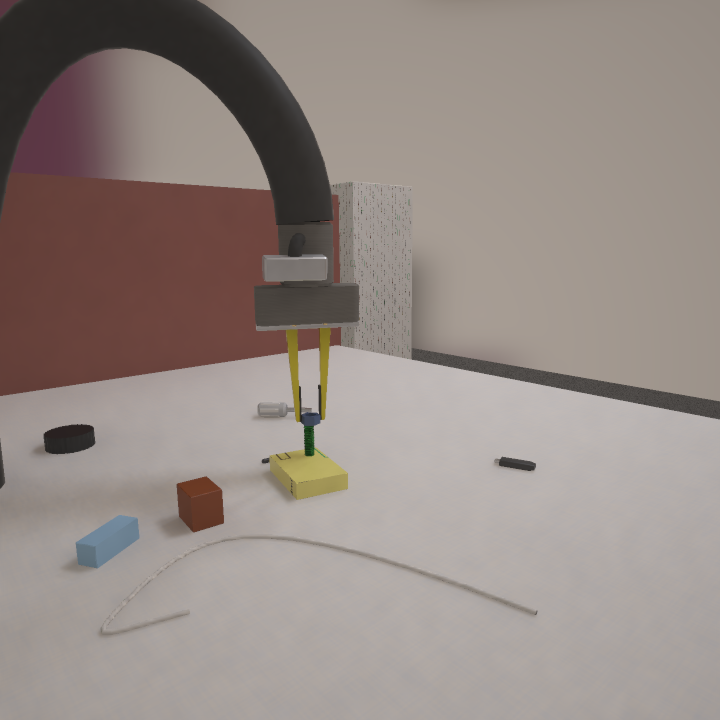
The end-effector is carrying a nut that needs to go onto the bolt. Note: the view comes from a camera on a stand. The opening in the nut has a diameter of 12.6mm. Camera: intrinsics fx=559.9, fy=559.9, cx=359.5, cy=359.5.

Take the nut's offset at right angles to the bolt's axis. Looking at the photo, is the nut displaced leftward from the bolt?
No
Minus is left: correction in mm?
-2.3 mm
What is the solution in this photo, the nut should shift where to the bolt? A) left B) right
A
